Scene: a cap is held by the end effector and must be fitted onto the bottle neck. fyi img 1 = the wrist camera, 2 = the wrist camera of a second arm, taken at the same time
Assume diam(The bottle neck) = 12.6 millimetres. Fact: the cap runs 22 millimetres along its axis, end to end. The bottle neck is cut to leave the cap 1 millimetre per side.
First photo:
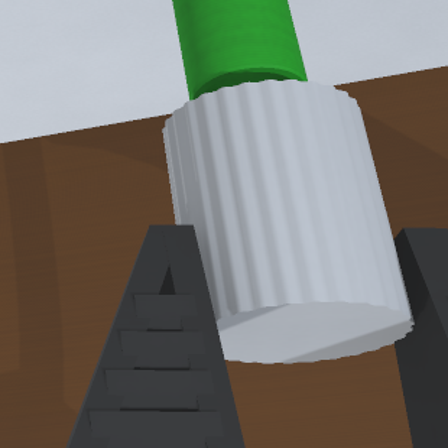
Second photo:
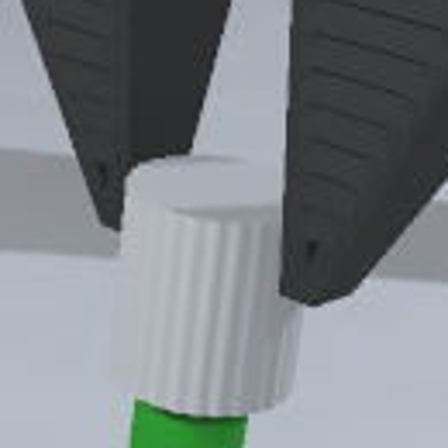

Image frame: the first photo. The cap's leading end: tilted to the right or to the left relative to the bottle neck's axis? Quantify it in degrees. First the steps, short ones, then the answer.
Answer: Leading end at x=259, y=123
20 mm back along its center line: x=297, y=316
If it were straight, that would be at x=300, y=311
The difference has a component of 3.8 px to the left
At about 10.88 px/mm, that's 3.8 / 10.88 = 0.3 mm
Its back end leans asin(0.3 / 20) = 1° that way, so its leading end points to the right
So: 1 degree right
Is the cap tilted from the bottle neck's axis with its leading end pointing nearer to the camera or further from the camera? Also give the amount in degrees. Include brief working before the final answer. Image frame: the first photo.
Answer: If it were straight, the cap would be seen about 62° from end-on
It's seen about 66° from end-on
Its back end leans 66 - 62 = 4° further from the camera, so its leading end points nearer to the camera
So: 4 degrees nearer
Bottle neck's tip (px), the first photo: x=249, y=97
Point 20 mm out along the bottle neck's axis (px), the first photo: x=288, y=278
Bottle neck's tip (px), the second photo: x=192, y=400
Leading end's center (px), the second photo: x=201, y=374
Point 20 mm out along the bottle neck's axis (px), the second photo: x=219, y=228
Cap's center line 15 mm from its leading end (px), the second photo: x=216, y=247
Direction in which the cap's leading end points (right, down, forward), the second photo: [-0.09, 0.92, 0.39]
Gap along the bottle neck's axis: 3.3 mm
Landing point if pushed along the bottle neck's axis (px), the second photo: x=196, y=401
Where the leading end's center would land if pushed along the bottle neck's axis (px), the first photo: x=253, y=96
